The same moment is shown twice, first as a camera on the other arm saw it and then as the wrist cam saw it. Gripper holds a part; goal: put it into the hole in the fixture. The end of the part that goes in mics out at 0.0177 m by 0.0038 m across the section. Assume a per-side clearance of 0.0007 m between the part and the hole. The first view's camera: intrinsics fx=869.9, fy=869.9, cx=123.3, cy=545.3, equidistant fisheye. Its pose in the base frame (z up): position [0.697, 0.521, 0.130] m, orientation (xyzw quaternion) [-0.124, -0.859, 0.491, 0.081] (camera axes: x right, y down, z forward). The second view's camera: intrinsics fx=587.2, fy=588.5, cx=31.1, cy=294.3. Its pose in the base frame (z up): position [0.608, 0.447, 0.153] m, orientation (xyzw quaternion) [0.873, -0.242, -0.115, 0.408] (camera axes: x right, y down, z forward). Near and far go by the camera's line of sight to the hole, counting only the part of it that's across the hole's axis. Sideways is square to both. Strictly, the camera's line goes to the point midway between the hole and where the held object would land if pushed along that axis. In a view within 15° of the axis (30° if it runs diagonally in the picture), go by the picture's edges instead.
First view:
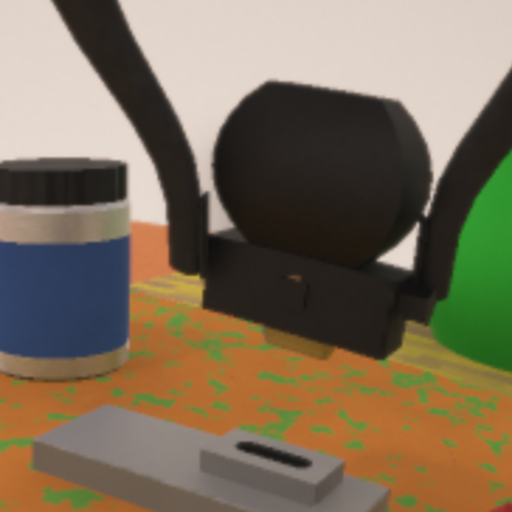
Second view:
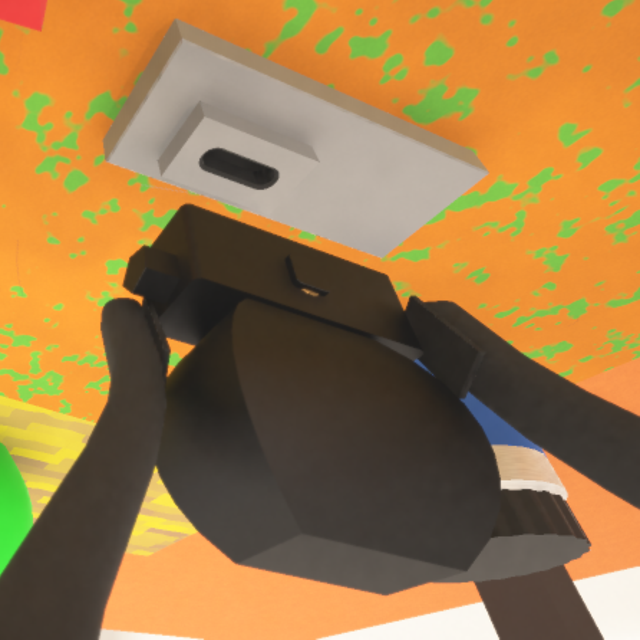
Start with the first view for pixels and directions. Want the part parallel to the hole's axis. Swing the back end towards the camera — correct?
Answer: No
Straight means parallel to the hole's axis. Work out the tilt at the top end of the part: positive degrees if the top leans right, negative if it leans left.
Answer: +4°
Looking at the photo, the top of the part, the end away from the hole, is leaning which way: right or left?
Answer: right
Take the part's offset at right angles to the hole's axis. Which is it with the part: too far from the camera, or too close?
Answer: Too close to the camera, 3.8 mm.
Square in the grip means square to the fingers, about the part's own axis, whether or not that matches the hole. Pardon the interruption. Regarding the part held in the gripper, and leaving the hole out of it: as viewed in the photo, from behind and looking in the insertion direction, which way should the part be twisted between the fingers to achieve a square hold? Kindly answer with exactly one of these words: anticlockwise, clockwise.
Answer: anticlockwise
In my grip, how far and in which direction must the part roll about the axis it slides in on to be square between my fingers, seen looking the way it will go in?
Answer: 20° counterclockwise
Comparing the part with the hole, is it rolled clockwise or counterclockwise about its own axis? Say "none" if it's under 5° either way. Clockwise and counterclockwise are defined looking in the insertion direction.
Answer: none
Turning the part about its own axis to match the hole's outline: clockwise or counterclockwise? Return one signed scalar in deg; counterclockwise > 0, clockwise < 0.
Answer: -2
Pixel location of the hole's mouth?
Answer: (273, 454)
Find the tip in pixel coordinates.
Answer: (296, 350)
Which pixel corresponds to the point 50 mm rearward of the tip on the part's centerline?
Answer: (329, 131)
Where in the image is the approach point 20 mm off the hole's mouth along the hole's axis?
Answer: (280, 376)
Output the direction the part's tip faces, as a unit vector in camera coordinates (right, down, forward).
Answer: [-0.07, 0.84, 0.54]
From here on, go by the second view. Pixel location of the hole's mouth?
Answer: (239, 169)
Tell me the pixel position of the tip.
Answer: (260, 245)
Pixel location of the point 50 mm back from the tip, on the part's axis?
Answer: (329, 497)
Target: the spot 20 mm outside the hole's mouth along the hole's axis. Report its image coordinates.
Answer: (261, 230)
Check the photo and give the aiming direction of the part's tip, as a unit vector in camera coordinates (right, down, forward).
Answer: [0.07, -0.75, 0.66]
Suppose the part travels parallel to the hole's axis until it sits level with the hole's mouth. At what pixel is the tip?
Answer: (229, 156)
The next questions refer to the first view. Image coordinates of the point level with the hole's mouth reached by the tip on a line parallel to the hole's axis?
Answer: (285, 462)
